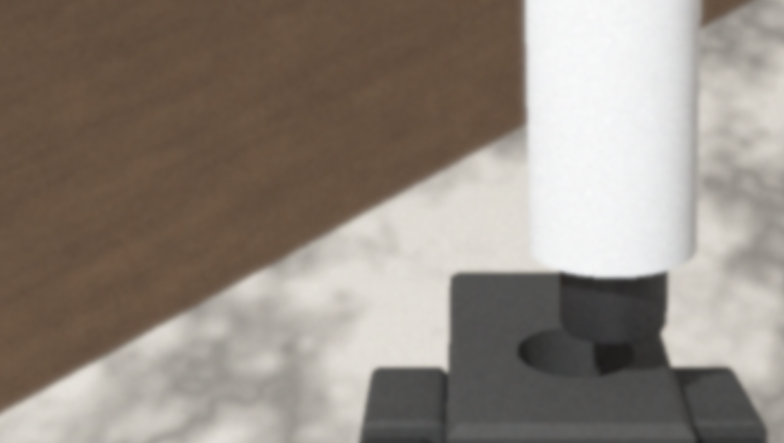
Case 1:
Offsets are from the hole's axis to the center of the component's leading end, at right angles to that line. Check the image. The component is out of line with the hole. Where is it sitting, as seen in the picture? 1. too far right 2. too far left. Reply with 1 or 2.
1
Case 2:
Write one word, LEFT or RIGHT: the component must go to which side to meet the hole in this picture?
LEFT
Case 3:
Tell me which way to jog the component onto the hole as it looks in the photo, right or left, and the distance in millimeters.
Left, 3.6 millimeters
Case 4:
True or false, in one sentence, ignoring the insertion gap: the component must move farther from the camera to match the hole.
True, it must move farther from the camera.
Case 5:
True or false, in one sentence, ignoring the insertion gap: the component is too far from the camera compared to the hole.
False, it is not too far from the camera.
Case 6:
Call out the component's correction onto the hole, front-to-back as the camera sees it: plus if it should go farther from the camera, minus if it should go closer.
+3.1 mm
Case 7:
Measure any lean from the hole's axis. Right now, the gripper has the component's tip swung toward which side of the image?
Right
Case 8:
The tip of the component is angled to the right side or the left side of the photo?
It is angled to the right side.
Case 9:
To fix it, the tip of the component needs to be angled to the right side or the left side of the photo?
It needs to be angled to the left side.
